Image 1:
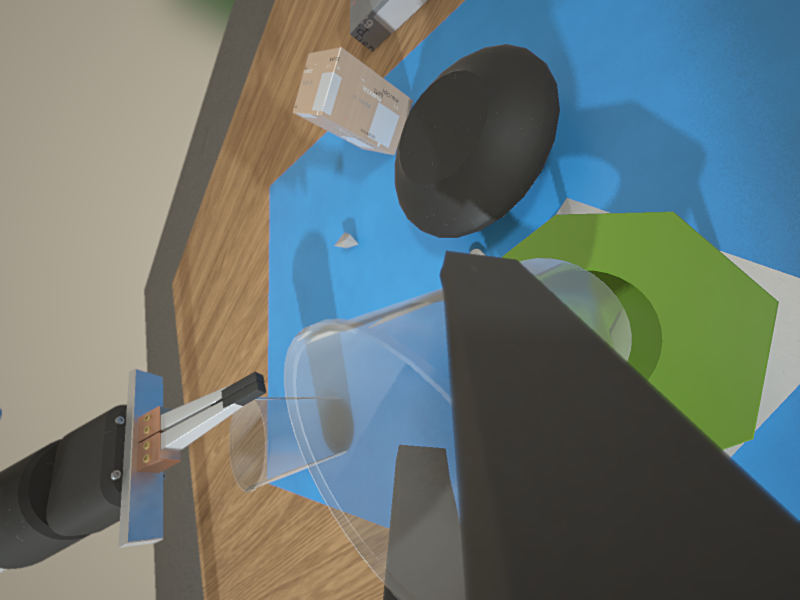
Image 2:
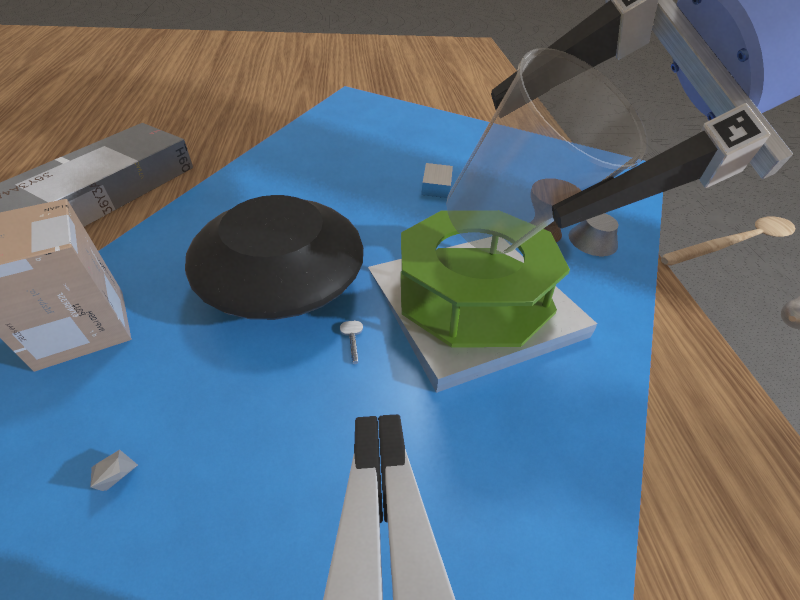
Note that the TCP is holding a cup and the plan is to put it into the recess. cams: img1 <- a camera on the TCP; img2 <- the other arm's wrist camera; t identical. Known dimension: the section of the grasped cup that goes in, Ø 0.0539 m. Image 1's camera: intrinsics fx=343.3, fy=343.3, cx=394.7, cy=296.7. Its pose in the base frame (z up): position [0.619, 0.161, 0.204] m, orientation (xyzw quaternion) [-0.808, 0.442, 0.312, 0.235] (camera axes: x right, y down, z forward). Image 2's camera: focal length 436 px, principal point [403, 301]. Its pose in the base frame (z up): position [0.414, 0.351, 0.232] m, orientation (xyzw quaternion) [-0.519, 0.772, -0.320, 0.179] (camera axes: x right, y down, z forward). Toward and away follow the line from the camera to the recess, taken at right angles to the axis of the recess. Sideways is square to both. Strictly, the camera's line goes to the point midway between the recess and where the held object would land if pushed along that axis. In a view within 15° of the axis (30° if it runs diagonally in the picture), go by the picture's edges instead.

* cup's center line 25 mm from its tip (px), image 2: [508, 191]
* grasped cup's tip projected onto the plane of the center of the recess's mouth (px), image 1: [567, 337]
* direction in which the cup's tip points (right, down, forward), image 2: [-0.37, 0.43, 0.82]
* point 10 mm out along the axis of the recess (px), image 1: [568, 331]
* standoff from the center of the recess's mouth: 28.3 mm
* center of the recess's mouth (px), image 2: [479, 251]
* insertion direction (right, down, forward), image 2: [-0.01, 0.76, 0.65]
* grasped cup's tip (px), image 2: [485, 216]

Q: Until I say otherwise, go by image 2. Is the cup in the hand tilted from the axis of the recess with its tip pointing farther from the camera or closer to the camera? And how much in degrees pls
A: 16 deg farther

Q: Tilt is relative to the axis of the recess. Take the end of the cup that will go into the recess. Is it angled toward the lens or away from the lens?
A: Away from the lens
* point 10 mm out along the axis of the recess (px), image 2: [481, 239]
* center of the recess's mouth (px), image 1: [575, 335]

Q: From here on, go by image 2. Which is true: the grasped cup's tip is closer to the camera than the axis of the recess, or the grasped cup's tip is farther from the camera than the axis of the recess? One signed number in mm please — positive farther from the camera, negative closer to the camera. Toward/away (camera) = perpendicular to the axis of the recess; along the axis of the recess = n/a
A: -3.1
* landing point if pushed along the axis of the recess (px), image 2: [479, 254]
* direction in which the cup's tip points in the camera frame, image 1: [0.69, -0.31, 0.66]
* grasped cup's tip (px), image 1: [545, 328]
